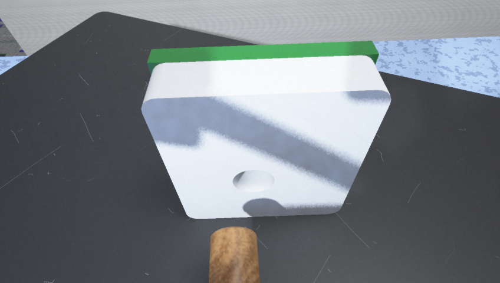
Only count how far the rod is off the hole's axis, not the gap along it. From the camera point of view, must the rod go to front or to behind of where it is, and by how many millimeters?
To front, 3.4 mm
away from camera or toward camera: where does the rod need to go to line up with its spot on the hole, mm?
toward camera, 3.4 mm
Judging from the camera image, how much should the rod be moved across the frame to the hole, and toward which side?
10.1 mm toward the right
